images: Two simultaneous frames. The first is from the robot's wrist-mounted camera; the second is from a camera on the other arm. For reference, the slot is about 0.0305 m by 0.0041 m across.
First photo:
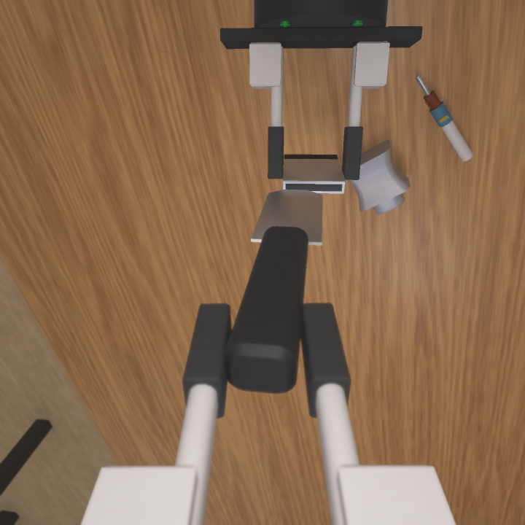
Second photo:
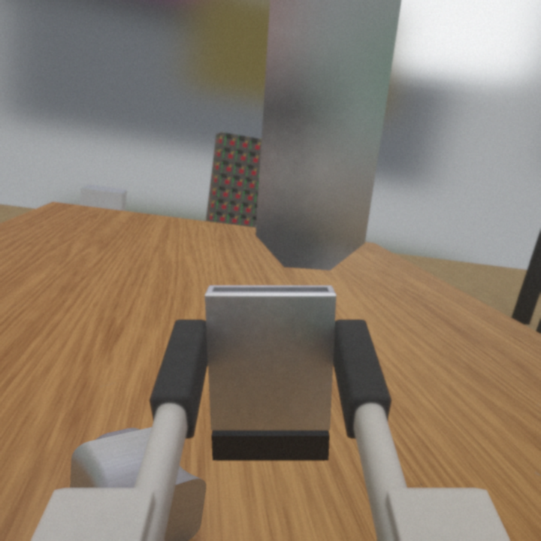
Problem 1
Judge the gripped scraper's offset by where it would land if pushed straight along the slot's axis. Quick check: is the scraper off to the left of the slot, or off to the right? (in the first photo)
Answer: It's off to the left.
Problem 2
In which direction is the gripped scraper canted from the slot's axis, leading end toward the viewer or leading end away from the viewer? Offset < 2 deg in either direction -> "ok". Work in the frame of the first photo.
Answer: Away
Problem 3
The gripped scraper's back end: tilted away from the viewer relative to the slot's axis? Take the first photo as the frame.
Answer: No
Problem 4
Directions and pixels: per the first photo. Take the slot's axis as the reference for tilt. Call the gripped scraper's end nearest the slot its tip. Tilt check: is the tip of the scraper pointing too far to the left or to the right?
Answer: right
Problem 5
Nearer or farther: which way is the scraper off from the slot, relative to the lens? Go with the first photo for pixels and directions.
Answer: Nearer
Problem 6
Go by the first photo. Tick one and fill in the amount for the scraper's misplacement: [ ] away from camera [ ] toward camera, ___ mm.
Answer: Toward camera, 2 mm
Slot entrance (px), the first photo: [313, 187]
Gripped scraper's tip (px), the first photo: [296, 190]
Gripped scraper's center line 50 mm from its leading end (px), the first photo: [289, 226]
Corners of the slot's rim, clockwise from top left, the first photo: [285, 183], [342, 184], [341, 191], [285, 190]
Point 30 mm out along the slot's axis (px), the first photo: [316, 209]
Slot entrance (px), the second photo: [270, 289]
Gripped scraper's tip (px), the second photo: [307, 268]
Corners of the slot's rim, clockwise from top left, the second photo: [213, 286], [327, 286], [329, 291], [211, 291]
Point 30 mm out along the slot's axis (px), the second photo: [270, 172]
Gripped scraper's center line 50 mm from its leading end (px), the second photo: [329, 54]
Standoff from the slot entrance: 6 mm
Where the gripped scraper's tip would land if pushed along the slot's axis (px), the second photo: [306, 290]
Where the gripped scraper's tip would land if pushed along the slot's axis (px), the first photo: [296, 186]
